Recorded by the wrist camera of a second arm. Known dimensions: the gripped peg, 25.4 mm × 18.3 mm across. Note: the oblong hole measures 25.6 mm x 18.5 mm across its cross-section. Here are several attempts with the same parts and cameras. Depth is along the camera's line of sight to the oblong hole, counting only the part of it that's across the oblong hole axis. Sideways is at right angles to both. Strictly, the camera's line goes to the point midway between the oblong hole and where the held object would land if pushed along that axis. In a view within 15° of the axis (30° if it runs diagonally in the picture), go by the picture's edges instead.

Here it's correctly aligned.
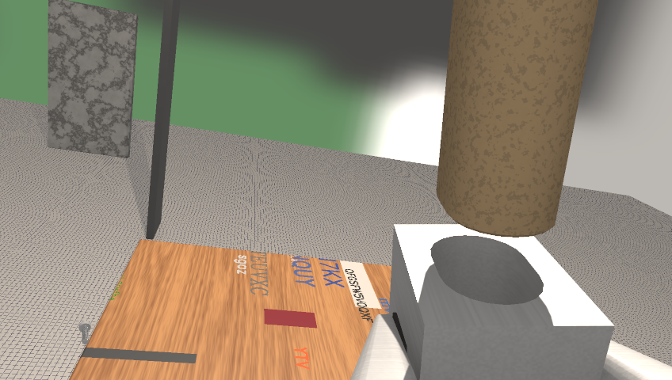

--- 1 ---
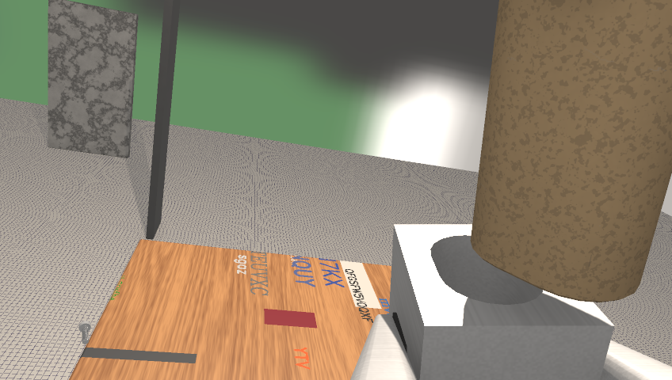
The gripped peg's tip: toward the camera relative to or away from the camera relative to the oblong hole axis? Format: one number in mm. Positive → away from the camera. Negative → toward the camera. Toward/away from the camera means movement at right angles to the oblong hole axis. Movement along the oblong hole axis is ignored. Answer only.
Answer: -9.0
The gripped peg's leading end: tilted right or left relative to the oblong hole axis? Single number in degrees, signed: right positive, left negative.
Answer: 0
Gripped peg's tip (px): (547, 260)
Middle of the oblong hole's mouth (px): (483, 265)
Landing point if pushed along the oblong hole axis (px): (539, 303)
